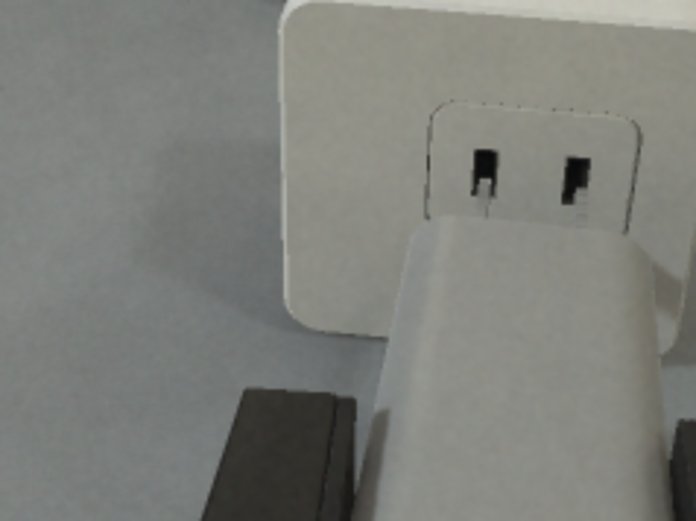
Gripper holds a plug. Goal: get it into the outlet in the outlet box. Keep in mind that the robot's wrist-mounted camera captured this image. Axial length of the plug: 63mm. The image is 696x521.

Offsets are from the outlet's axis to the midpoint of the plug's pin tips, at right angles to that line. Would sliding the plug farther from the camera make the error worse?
No
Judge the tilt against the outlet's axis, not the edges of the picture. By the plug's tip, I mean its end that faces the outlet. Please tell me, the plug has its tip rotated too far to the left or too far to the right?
Too far to the right.
